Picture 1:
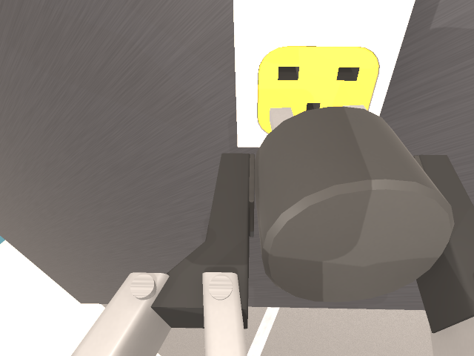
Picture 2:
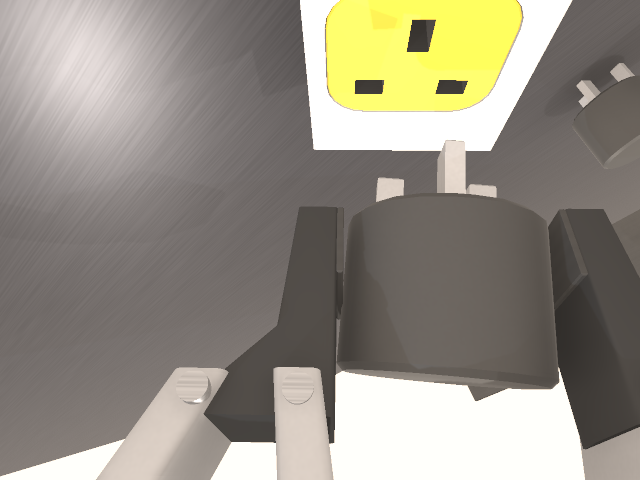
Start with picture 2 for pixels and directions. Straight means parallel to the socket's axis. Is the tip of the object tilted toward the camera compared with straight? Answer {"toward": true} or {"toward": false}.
{"toward": true}
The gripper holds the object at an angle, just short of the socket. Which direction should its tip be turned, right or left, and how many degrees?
Left, 5 degrees
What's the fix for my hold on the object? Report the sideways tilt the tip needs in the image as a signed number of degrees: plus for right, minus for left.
-5°
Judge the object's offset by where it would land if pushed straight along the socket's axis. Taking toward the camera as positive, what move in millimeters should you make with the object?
2.7 mm
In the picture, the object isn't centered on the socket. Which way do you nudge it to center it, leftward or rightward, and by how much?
Leftward, 4.3 mm
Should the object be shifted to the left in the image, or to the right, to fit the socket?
It should be shifted to the left.
